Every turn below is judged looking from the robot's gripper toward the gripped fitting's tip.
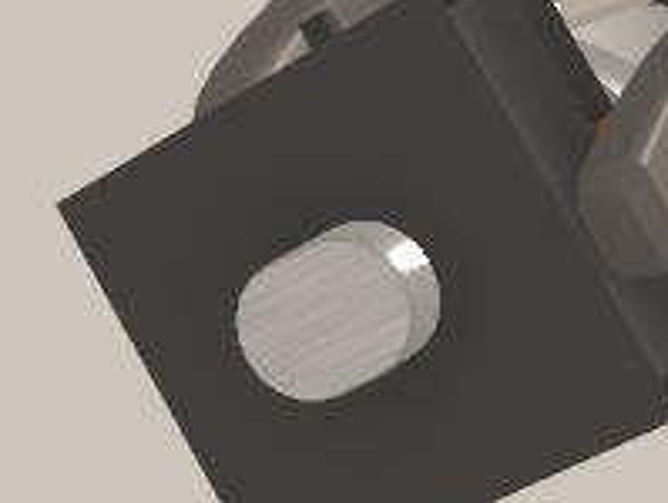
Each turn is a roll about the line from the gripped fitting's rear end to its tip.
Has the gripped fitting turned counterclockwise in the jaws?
No
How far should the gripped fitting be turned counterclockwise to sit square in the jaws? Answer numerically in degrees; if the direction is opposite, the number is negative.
10
